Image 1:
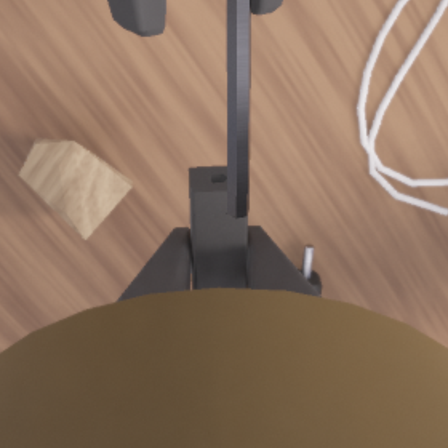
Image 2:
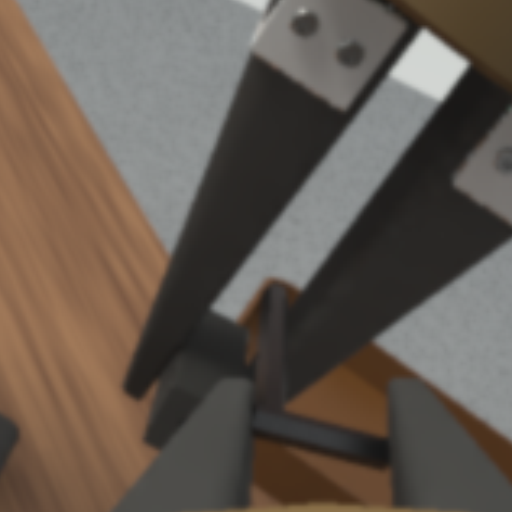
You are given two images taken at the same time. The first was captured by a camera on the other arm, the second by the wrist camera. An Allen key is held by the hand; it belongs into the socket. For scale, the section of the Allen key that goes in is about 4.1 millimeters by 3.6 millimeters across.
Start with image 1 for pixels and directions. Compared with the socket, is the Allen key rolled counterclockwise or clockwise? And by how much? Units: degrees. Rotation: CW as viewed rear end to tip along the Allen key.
Unclear from this view: probably between 8° clockwise and 25° counterclockwise. A closer look or another angle would help.
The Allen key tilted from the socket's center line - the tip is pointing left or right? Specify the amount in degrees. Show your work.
Tip at [238, 213]
30 mm back along its center line: [238, 54]
If it were straight, that would be at [240, 53]
The difference has a component of 1.1 px left
At about 6.25 px/mm, that's 1.1 / 6.25 = 0.2 mm
Its rear end leans asin(0.2 / 30) = 0° that way
Answer: 0°
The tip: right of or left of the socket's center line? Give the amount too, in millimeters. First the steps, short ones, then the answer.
Tip at [238, 213], socket at [217, 178]
Gap along the axis ≈ 9.8 mm
Pushed straight in, it lands at [237, 257]
Its miss has a component of 20.3 px right
Scale that way ≈ 4.83 px/mm
Offset = 20.3 / 4.83 = 4.2 mm
Answer: right, 4.2 mm
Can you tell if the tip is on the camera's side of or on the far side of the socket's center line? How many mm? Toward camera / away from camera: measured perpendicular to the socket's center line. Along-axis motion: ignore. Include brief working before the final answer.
Image 1: tip at [238, 213], socket at [217, 178]
Image 2: tip at [274, 295], socket at [190, 430]
Let g be the gap along the axis, d the offset away from image 1's camera, and s the offset to the right in image 1
s ≈ 4.2 mm
In image 1 it looks -6.3 mm out along the axis: 0.88 g + 0.48 d - 0.01 s = -6.3
In image 2 it looks -22.3 mm out along the axis: 0.46 g + 0.81 d - 0.36 s = -22.3
Solving: g = 10.0 mm, d = -31.3 mm
Answer: camera's side, 31.3 mm
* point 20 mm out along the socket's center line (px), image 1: [217, 96]
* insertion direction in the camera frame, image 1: [0.01, 0.88, 0.48]
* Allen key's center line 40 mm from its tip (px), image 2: [269, 410]
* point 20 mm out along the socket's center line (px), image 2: [180, 489]
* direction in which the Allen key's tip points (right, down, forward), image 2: [-0.03, -0.35, 0.94]
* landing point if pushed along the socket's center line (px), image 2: [276, 272]
